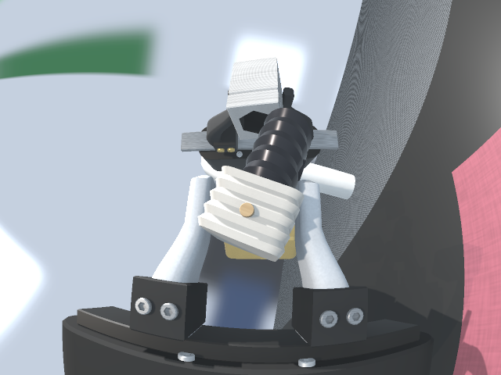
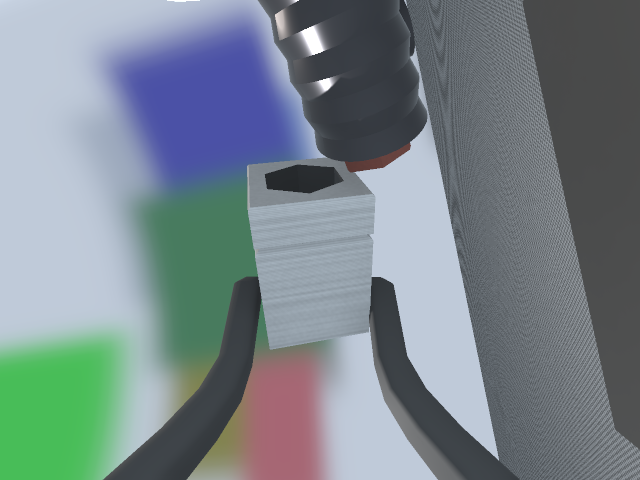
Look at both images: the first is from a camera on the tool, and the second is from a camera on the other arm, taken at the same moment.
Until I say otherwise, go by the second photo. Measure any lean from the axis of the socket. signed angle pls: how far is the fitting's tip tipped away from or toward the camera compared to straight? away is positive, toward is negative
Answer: +4.1°
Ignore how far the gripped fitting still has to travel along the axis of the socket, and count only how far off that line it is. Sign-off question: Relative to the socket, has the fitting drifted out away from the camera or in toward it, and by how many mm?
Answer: Out away from the camera, 3.8 mm
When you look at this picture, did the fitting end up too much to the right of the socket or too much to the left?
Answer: right
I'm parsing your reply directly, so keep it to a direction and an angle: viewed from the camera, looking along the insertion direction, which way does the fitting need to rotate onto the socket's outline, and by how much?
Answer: counterclockwise 8.5°
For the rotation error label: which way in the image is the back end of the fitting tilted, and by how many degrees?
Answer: Left, 19.2°
